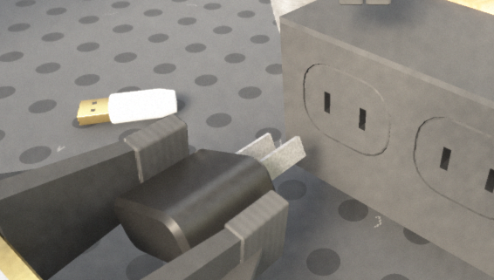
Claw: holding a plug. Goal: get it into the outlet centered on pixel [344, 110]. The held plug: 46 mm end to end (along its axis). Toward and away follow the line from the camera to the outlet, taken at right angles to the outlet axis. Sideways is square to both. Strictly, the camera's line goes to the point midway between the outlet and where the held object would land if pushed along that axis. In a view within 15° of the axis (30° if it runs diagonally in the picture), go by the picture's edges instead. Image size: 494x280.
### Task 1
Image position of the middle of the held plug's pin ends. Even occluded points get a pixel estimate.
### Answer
[286, 143]

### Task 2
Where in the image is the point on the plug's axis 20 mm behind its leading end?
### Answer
[234, 179]

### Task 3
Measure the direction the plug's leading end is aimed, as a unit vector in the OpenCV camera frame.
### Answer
[0.59, -0.45, 0.67]

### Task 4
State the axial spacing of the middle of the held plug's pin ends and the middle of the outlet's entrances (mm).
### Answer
11.5

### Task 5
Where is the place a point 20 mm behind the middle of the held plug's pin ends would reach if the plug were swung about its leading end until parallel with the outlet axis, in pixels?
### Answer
[234, 179]

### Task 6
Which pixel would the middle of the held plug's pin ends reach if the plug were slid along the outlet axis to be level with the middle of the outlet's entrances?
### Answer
[312, 125]

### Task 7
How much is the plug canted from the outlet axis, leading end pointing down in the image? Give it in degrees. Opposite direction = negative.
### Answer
+0.5

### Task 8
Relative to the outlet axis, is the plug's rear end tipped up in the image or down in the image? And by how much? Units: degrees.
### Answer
0.5° up

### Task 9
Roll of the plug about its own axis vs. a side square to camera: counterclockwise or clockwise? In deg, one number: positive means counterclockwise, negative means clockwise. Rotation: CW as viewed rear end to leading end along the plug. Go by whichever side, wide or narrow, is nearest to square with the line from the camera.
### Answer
-25.8

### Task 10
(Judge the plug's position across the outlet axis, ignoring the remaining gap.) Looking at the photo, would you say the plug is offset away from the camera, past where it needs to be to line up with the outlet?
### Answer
Yes

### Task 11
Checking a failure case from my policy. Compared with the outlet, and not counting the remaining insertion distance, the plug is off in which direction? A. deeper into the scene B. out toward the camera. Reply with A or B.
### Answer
A

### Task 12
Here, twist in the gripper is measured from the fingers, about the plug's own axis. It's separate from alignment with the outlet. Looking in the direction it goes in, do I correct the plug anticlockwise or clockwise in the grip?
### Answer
clockwise

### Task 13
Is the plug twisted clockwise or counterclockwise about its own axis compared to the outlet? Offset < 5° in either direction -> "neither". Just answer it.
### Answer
Counterclockwise

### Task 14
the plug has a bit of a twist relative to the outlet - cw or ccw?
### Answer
ccw

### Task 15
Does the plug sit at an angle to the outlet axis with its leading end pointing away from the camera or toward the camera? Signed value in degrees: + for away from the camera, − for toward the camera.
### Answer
+0.5

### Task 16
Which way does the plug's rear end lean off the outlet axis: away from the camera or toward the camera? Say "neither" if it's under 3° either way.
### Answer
neither
